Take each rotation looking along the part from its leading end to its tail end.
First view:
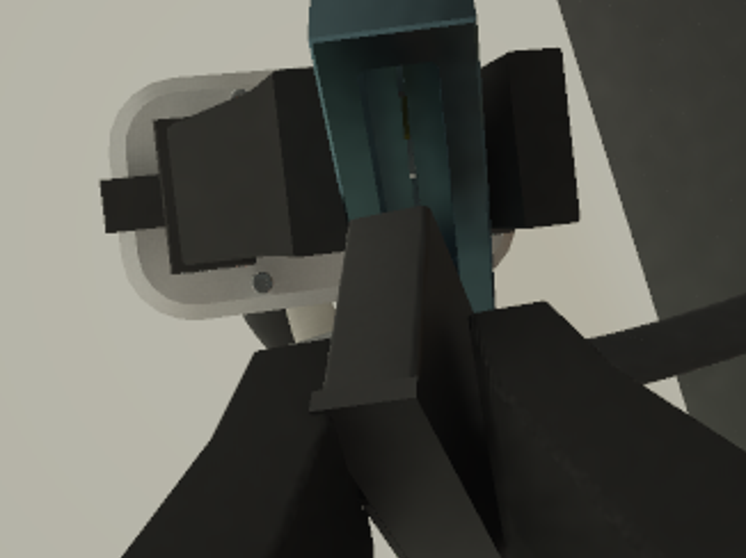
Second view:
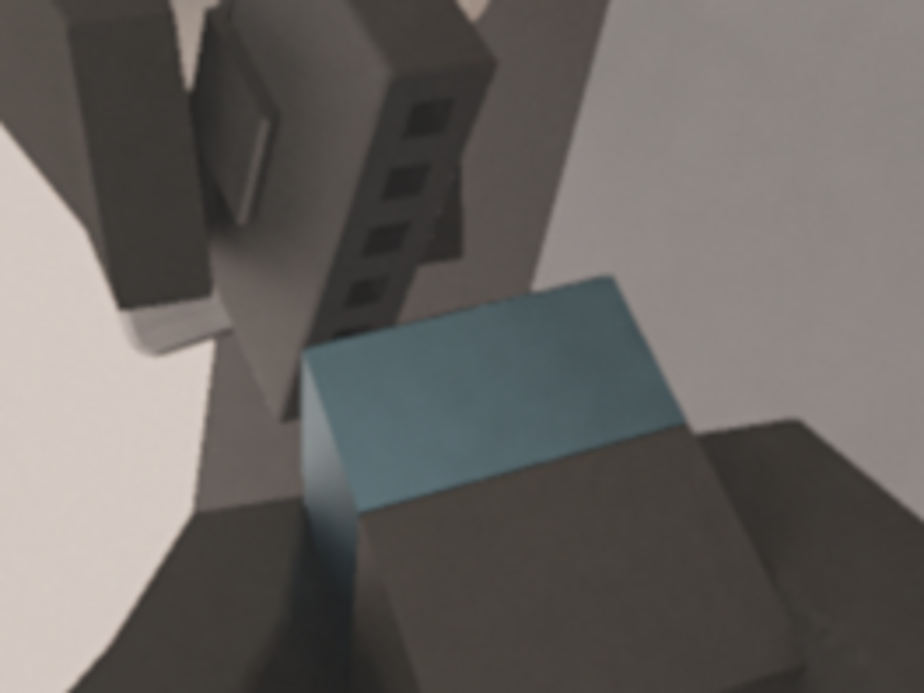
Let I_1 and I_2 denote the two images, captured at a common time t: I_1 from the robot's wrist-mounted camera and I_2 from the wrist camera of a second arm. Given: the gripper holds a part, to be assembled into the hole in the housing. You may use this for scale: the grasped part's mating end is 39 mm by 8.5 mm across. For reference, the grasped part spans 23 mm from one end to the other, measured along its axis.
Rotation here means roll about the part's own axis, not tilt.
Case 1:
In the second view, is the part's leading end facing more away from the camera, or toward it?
Toward
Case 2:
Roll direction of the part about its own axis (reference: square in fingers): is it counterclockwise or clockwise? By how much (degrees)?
Clockwise, 12 degrees
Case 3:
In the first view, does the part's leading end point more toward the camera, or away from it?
Away
